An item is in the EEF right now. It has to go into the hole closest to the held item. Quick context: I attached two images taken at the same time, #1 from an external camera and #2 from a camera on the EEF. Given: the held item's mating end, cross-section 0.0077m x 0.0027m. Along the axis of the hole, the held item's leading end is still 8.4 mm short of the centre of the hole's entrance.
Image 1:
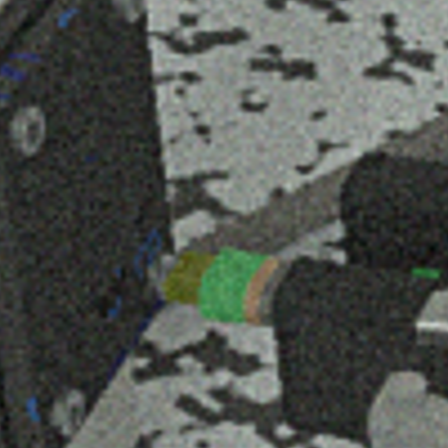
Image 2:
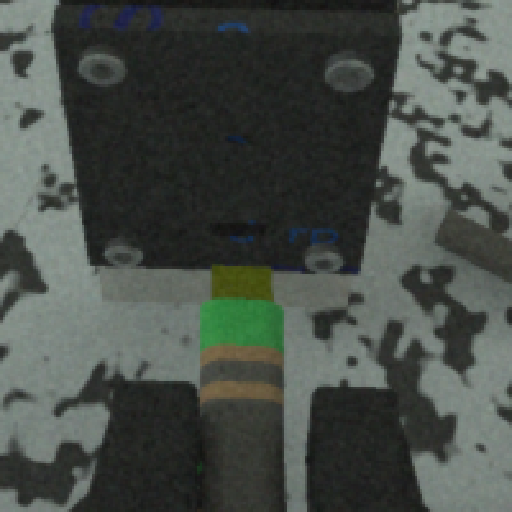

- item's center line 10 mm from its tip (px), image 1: [252, 289]
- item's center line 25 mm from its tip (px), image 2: [242, 485]
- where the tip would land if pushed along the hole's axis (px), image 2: [242, 213]
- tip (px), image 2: [241, 271]
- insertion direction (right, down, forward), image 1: [-0.93, -0.15, 0.34]
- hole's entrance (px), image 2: [238, 229]

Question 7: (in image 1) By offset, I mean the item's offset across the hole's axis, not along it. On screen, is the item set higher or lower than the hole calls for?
higher

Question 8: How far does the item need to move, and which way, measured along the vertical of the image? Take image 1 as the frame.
3 mm toward the bottom
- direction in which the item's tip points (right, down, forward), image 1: [-0.93, -0.13, 0.33]
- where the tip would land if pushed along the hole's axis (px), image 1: [110, 265]
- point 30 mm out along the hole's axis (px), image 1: [344, 337]
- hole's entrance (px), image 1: [112, 294]

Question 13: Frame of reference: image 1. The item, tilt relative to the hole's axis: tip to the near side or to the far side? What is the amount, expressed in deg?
0 degrees

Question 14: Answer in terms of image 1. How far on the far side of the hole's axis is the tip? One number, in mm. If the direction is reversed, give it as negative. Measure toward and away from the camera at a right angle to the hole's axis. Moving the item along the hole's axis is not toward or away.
-2
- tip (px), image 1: [174, 277]
